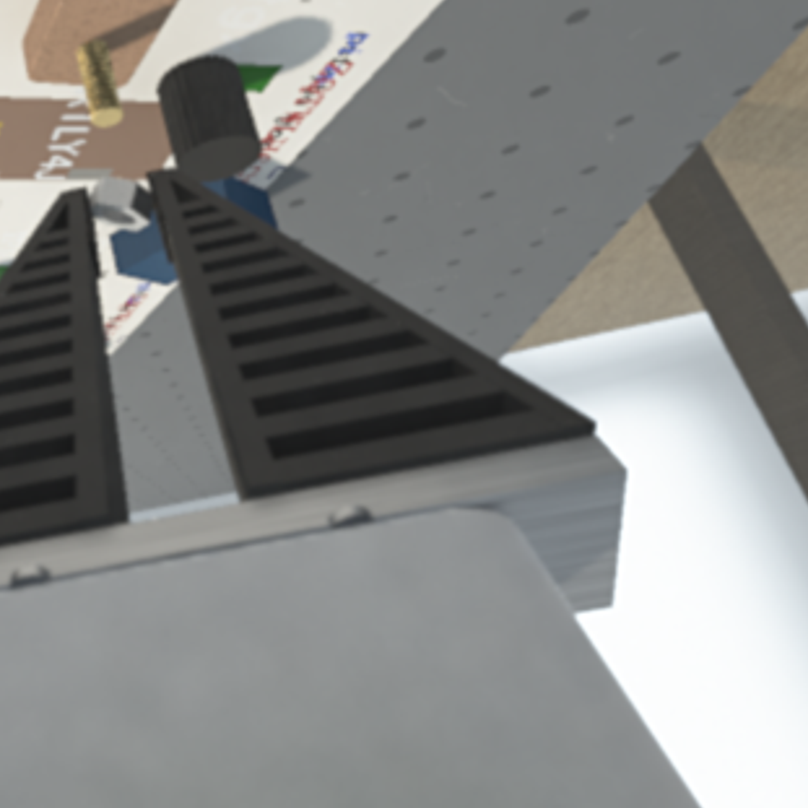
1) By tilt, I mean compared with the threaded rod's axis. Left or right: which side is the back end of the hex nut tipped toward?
Left
